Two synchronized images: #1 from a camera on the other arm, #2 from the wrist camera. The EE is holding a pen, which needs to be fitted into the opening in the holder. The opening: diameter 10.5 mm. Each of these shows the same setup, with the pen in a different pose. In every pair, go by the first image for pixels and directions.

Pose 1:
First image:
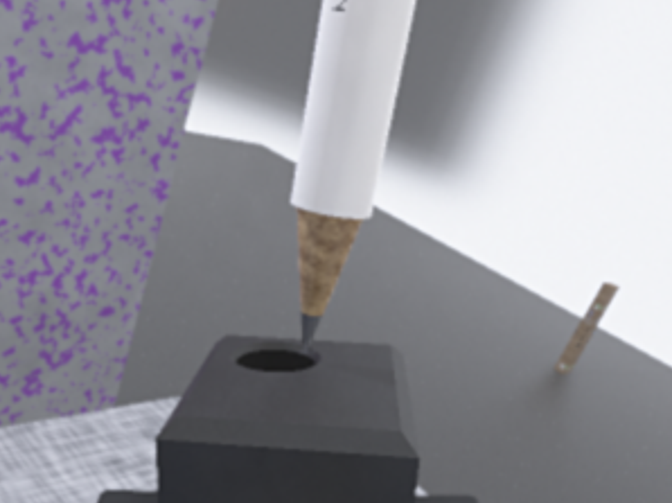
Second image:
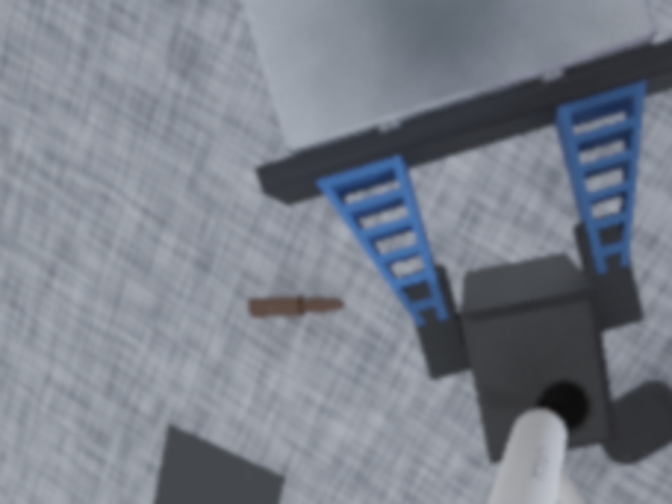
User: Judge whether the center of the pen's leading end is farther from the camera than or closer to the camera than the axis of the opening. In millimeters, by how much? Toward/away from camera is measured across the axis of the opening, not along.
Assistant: Closer, 1 mm
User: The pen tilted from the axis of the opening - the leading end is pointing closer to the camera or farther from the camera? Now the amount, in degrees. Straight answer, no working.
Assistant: Farther, 2°
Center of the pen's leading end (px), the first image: [306, 343]
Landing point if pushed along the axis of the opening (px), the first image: [305, 360]

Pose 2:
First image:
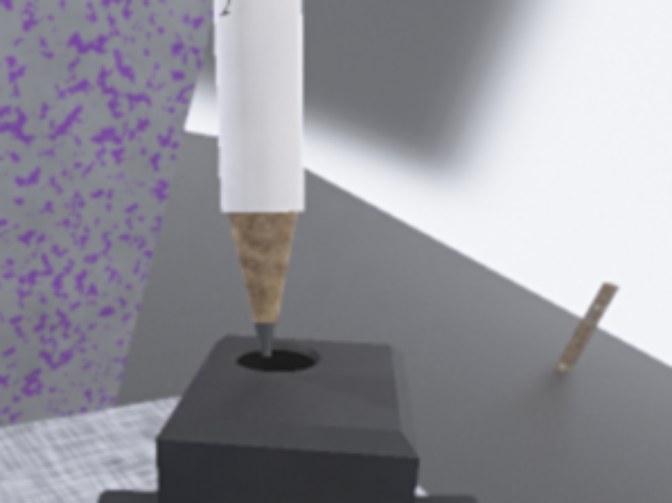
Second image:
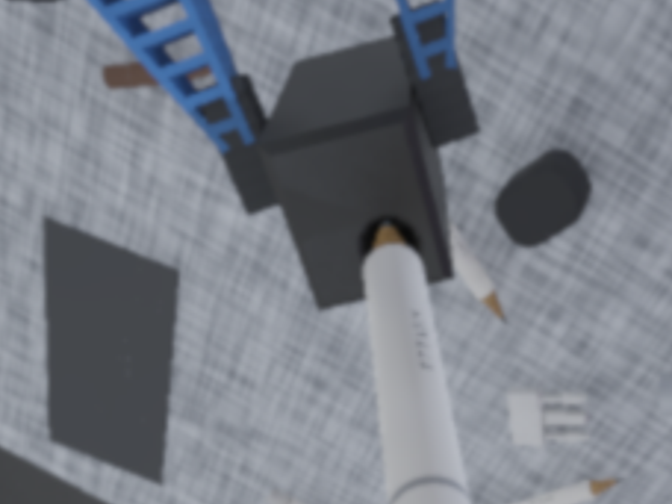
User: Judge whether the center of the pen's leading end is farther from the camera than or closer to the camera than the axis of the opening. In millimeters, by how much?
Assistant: Closer, 5 mm
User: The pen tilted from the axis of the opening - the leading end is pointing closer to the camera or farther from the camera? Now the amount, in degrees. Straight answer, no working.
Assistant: Closer, 7°
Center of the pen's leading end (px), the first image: [265, 355]
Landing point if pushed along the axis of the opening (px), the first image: [265, 369]

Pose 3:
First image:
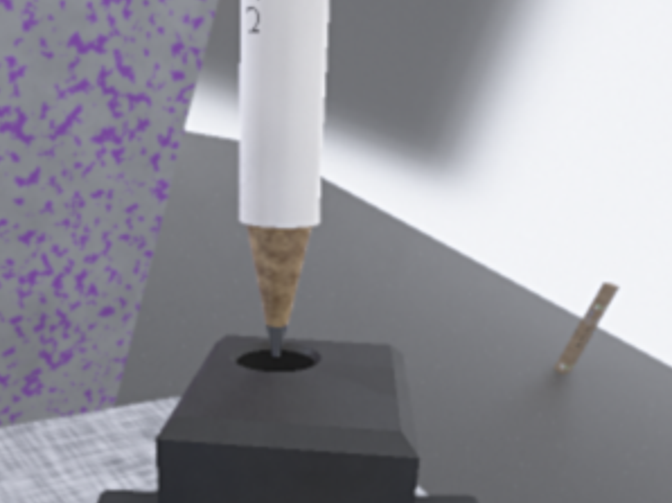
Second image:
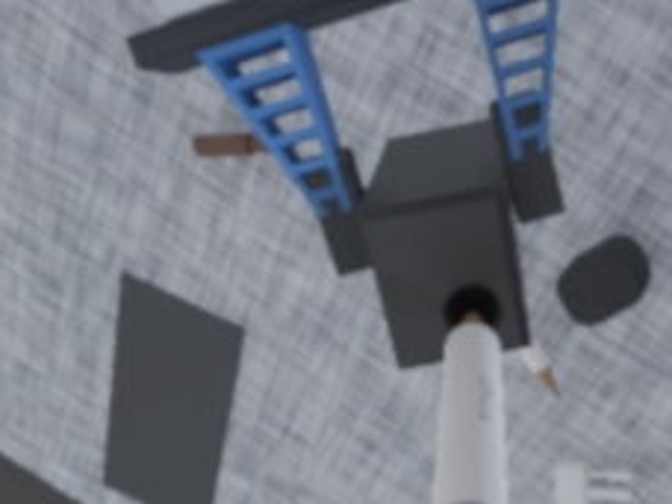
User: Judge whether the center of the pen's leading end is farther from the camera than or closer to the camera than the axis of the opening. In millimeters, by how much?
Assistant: 0 mm
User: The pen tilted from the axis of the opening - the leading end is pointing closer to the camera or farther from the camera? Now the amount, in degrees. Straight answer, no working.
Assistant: 0°
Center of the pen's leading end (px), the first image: [276, 355]
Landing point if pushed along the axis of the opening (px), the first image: [275, 356]

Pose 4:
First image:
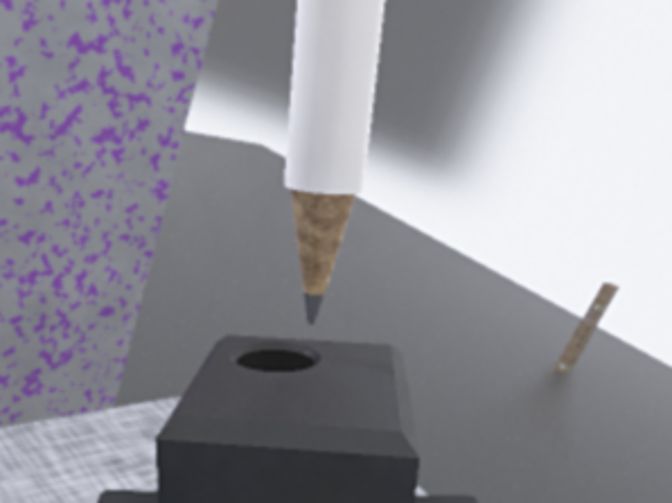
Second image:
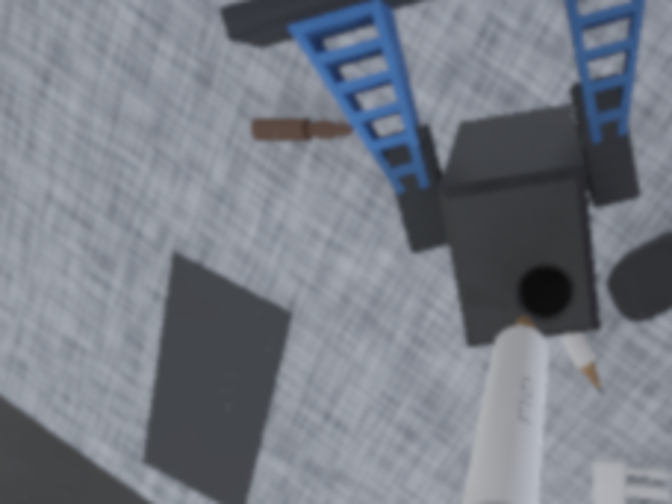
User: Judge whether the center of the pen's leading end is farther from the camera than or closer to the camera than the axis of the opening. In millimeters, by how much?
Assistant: Farther, 2 mm
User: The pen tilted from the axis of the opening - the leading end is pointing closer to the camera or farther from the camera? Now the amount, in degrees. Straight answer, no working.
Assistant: Farther, 1°
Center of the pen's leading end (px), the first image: [311, 323]
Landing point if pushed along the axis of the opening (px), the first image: [309, 352]
